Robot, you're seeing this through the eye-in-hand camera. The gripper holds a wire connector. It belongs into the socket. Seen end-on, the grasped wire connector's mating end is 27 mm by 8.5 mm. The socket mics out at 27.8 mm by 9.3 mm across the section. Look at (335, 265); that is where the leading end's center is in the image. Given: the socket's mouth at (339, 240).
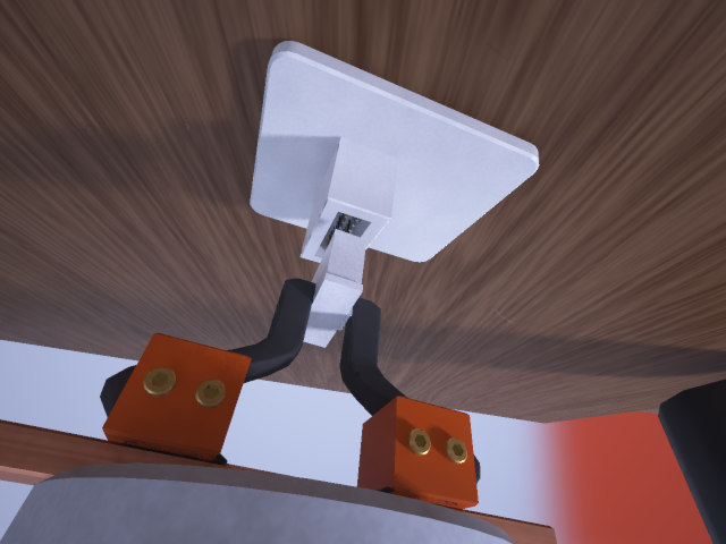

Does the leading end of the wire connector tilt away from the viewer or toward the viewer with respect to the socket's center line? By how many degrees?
15.4° away
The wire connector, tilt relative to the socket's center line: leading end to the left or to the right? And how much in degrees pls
0.0°
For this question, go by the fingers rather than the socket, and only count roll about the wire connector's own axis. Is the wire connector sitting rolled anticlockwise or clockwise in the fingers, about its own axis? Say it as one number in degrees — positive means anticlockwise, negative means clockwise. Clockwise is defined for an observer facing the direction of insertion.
0.0
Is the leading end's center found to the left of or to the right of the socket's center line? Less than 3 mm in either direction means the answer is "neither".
neither
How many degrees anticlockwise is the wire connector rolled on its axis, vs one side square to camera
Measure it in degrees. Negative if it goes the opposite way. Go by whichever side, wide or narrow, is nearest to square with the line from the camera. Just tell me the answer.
-11.1
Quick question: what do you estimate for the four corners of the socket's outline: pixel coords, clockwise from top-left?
(338, 211), (371, 222), (341, 264), (314, 256)
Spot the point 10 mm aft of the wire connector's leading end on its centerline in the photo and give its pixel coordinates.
(329, 292)
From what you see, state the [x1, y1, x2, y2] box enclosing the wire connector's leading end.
[308, 228, 366, 295]
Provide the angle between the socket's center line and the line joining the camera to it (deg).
59.6
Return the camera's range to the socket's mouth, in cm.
10.8 cm
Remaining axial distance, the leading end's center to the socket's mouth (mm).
8.3 mm
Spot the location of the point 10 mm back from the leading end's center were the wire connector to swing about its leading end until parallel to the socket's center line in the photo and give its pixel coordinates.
(328, 297)
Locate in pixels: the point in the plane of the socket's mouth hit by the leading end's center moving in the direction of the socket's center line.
(340, 240)
